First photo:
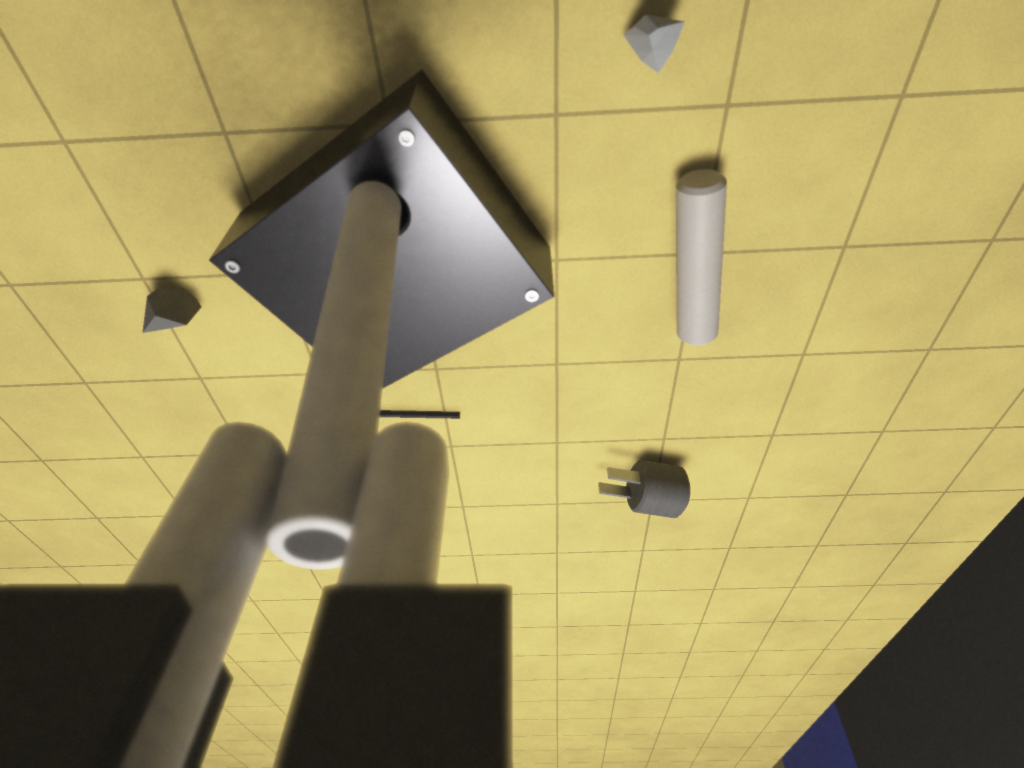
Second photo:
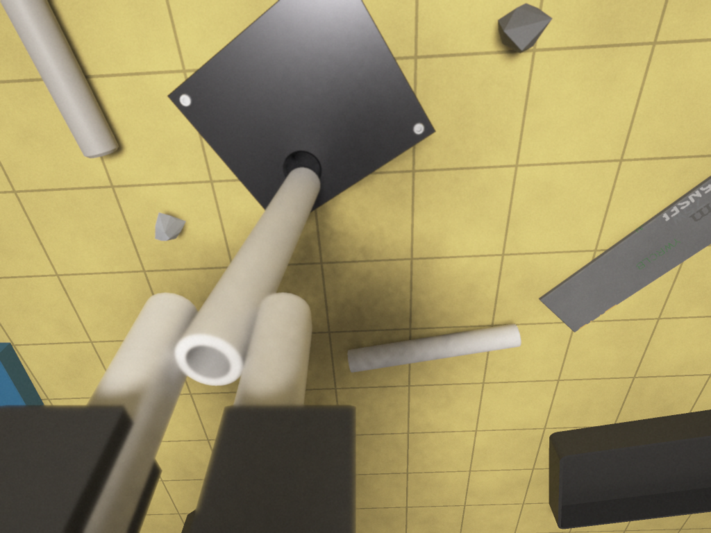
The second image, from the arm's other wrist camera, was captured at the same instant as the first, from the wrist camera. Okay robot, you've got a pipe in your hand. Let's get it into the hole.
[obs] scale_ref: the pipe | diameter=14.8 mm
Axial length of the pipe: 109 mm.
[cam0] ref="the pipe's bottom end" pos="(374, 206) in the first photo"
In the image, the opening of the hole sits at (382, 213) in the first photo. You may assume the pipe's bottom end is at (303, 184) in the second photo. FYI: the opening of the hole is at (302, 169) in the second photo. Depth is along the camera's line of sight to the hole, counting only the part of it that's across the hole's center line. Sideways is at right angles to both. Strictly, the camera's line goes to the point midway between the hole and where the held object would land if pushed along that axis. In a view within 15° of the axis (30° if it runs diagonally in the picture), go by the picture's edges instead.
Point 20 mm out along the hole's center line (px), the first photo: (370, 249)
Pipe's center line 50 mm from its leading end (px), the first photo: (356, 313)
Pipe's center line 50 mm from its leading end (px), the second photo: (275, 236)
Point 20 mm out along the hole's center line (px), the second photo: (296, 186)
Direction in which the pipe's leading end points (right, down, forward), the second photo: [0.08, -0.52, 0.85]
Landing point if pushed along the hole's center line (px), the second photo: (304, 180)
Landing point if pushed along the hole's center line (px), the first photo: (377, 198)
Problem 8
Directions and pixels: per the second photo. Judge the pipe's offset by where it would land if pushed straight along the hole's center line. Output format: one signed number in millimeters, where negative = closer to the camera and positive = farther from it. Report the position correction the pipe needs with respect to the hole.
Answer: -4.3
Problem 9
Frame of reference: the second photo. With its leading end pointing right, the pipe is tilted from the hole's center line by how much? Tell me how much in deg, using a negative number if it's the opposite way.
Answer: 4
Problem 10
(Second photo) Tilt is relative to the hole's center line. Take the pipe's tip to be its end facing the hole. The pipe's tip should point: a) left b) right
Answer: a
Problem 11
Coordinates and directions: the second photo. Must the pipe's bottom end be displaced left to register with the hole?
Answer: Yes
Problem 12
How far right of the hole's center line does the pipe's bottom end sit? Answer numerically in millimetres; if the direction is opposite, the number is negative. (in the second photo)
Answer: 2.3
